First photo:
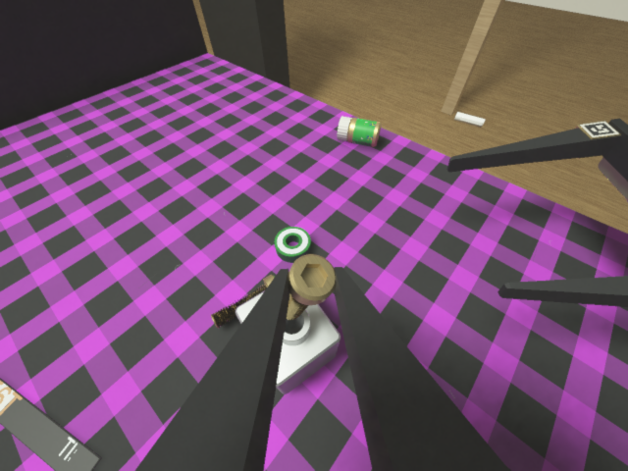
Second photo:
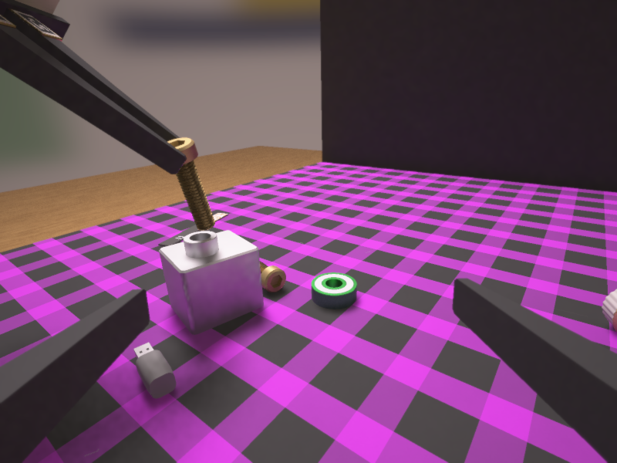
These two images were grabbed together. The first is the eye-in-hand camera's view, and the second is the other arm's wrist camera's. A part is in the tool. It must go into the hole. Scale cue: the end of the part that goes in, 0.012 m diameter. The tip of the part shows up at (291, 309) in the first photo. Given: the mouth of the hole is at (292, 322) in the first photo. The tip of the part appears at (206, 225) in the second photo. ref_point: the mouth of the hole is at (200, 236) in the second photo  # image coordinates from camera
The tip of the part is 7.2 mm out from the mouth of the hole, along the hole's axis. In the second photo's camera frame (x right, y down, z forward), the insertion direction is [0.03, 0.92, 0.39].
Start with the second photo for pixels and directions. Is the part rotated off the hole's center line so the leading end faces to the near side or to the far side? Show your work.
If it were straight, the part would be seen about 71° from end-on
It's seen about 59° from end-on
Its upper end leans 71 - 59 = 12° to the near side, so its leading end points to the far side
Final answer: Far side
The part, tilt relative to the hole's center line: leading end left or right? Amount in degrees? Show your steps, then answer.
Leading end at (206, 225)
50 mm back along its center line: (177, 149)
If it were straight, that would be at (193, 142)
The difference has a component of 16.4 px left
At about 1.91 px/mm, that's 16.4 / 1.91 = 8.6 mm
Its upper end leans asin(8.6 / 50) = 10° that way, so its leading end points right
Final answer: 10° right
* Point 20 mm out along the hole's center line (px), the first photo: (289, 309)
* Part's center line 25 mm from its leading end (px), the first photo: (300, 296)
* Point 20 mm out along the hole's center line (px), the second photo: (195, 206)
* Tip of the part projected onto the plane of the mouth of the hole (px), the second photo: (207, 236)
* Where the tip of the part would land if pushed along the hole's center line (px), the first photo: (292, 313)
